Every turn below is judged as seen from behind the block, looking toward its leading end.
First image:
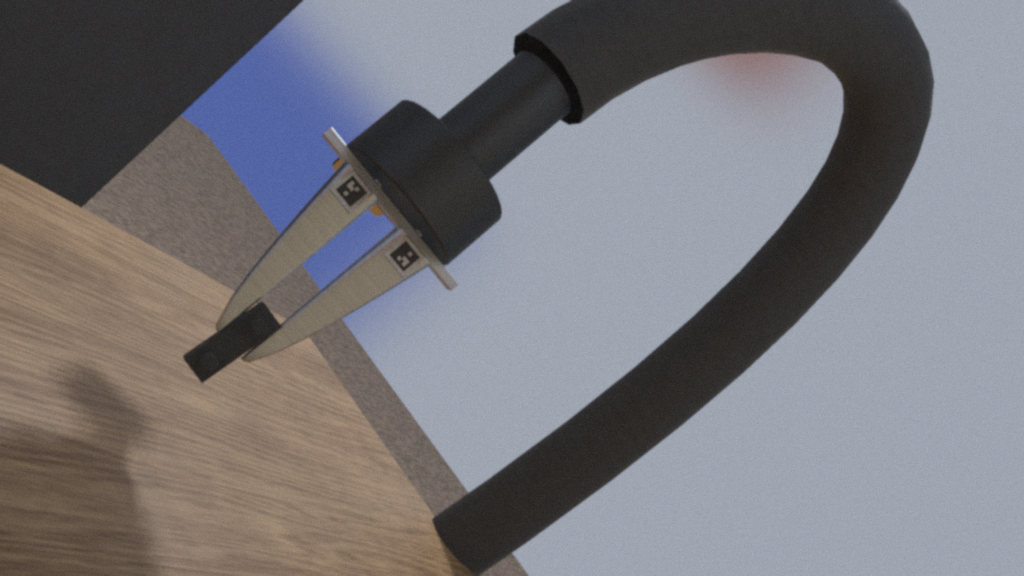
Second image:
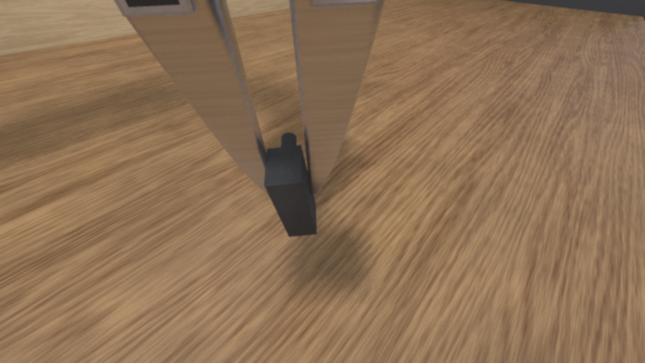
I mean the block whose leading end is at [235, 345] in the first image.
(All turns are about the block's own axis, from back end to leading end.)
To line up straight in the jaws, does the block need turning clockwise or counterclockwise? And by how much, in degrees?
5° clockwise
